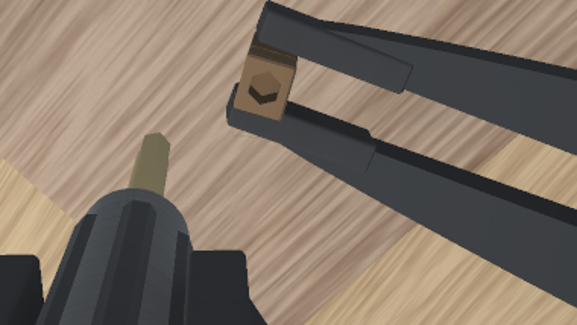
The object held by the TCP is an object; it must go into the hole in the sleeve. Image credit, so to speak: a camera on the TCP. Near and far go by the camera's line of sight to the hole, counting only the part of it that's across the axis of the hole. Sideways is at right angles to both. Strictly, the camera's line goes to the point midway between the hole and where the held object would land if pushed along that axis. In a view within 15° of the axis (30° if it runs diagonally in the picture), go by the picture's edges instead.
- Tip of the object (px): (155, 146)
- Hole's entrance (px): (264, 88)
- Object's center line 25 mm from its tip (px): (146, 189)
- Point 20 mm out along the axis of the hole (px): (258, 118)
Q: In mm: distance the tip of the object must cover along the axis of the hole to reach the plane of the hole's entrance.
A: Can't tell exactly when looking along the axis: about 0 to 15 mm. A side view would help.
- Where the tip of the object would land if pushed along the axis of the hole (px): (158, 141)
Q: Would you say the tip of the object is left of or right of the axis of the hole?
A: Left
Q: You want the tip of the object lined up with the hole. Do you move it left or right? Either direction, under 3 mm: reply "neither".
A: Right
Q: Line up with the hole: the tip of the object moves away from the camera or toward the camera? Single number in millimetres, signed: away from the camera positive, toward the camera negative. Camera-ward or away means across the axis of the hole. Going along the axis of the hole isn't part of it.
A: -16
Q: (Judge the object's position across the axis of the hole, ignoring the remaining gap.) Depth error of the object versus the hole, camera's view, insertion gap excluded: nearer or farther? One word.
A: farther
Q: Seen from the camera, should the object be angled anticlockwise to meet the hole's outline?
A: Yes
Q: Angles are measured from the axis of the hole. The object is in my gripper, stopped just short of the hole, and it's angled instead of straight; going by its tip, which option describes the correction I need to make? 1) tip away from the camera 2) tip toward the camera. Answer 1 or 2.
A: 2
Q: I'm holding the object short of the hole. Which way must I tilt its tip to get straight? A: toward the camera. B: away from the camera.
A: A
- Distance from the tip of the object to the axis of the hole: 21 mm
